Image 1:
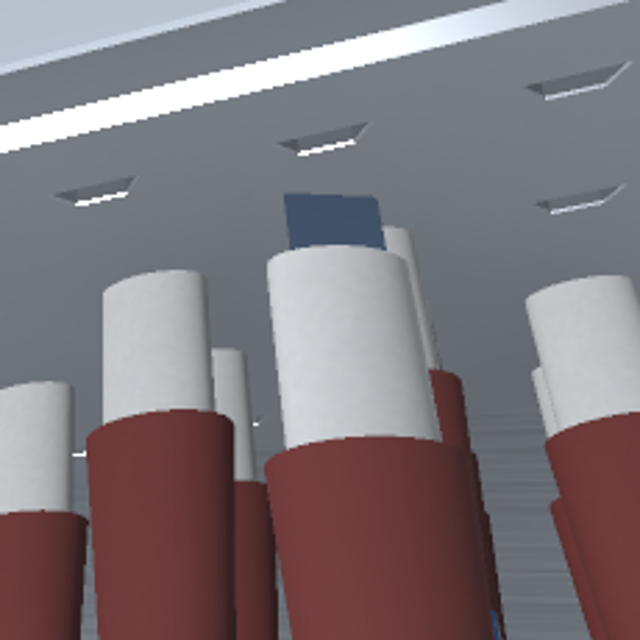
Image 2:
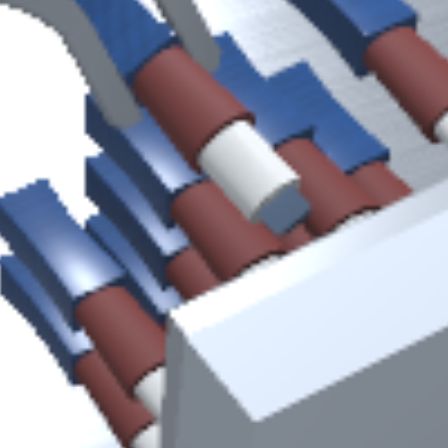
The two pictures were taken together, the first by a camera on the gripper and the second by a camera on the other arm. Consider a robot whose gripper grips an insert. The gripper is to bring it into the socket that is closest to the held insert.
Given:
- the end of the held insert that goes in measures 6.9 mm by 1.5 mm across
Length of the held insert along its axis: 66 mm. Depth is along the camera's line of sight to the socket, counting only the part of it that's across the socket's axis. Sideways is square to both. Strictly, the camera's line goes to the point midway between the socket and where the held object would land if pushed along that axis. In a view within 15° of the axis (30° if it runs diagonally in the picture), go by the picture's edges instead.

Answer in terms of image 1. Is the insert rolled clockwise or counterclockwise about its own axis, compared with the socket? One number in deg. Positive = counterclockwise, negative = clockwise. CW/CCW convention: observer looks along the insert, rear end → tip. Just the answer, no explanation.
-25
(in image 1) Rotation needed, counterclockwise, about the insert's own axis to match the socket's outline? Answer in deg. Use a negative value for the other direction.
25
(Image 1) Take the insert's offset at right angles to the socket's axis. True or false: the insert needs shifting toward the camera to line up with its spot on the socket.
False
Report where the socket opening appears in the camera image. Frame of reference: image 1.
[324, 141]
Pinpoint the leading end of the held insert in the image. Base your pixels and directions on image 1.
[327, 201]
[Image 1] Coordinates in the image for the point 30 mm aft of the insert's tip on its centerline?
[391, 623]
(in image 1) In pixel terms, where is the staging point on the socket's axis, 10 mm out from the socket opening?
[340, 246]
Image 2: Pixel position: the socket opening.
[321, 268]
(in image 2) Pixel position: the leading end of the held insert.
[296, 224]
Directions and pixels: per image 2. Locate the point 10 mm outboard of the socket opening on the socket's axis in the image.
[284, 226]
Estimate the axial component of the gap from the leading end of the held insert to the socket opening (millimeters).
7.6 mm
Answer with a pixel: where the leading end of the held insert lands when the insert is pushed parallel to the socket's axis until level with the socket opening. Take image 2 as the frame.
[324, 256]
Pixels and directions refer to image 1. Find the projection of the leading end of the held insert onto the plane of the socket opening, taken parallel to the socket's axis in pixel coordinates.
[315, 121]
